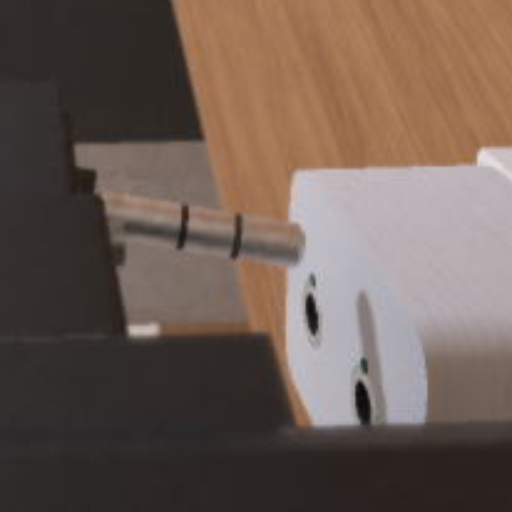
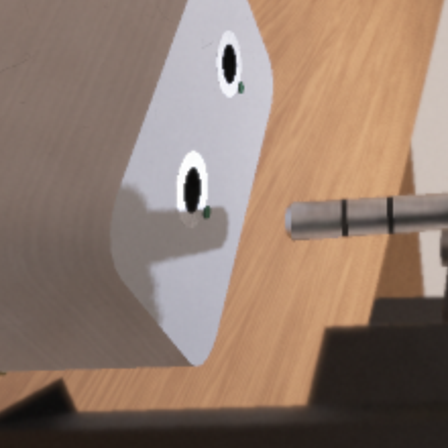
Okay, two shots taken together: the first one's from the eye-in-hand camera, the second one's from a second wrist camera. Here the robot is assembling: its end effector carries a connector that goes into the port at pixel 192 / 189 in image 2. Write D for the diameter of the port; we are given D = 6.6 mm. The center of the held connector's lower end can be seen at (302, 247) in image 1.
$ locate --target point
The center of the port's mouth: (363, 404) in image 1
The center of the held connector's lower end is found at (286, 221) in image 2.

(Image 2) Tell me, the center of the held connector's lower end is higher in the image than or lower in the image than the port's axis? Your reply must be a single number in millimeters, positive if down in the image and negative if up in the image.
5.2

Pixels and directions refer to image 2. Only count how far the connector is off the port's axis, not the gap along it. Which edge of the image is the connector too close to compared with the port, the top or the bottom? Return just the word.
bottom

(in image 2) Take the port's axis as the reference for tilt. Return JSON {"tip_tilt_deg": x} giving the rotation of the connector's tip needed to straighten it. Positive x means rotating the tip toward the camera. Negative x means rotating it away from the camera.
{"tip_tilt_deg": -11}

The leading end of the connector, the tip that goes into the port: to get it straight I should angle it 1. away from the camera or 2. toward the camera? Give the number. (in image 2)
1

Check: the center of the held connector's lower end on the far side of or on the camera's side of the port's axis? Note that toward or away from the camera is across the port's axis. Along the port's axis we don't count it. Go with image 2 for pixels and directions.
far side

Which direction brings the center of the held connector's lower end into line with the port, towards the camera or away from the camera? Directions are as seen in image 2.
towards

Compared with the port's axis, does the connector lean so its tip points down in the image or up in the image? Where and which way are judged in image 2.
down
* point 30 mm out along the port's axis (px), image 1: (148, 410)
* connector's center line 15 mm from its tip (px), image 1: (195, 229)
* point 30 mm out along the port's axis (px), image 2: (402, 184)
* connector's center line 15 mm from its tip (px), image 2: (377, 215)
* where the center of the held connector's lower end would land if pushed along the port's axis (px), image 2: (241, 223)
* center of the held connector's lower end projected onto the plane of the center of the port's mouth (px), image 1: (354, 245)
